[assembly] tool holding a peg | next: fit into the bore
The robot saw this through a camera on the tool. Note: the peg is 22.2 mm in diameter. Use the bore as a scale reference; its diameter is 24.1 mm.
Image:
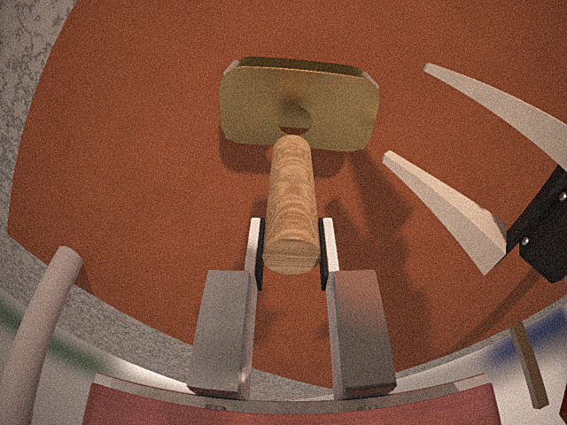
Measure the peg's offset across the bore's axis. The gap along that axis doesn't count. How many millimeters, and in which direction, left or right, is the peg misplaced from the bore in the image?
2.4 mm, left
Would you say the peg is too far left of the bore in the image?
Yes
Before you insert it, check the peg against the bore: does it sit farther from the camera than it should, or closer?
Farther
